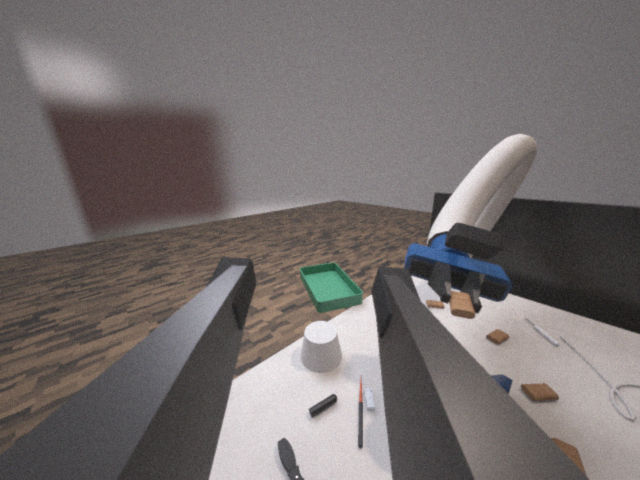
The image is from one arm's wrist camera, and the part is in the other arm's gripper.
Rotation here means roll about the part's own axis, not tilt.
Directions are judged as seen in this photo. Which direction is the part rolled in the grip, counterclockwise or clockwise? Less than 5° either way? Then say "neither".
counterclockwise

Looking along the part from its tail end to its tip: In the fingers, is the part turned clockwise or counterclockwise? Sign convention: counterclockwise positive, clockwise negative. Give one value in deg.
-11

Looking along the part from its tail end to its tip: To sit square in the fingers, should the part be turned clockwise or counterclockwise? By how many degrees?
11° counterclockwise
